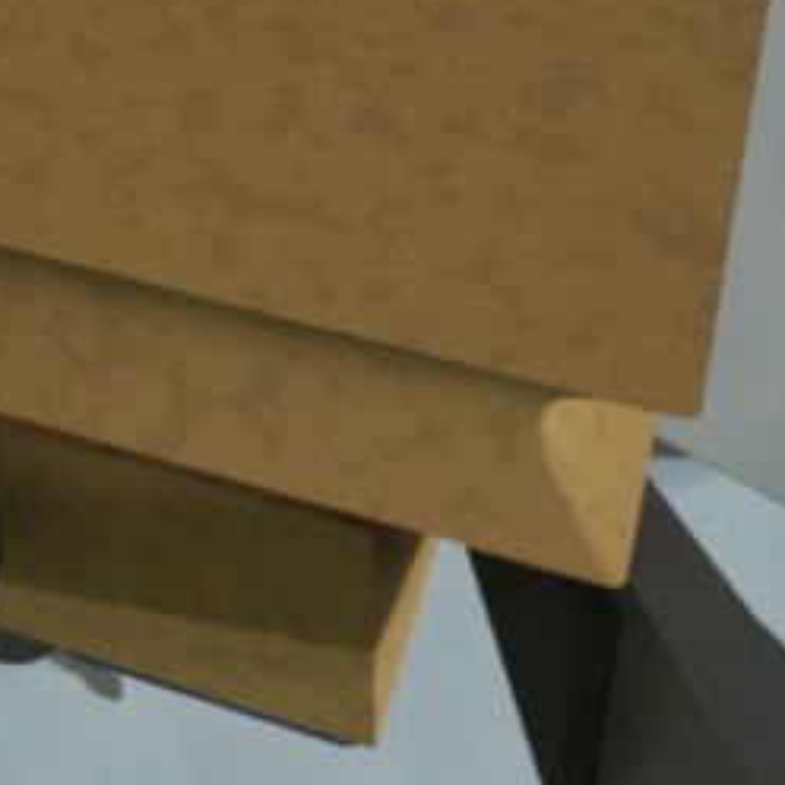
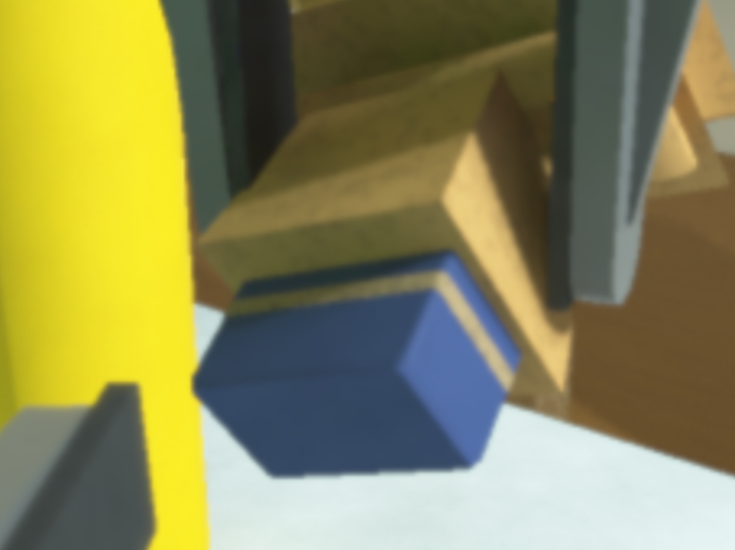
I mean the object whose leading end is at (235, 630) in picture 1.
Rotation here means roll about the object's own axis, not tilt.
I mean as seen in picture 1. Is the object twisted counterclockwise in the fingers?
no
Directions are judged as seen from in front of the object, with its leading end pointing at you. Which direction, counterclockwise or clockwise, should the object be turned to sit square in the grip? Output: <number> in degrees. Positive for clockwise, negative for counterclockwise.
19.8
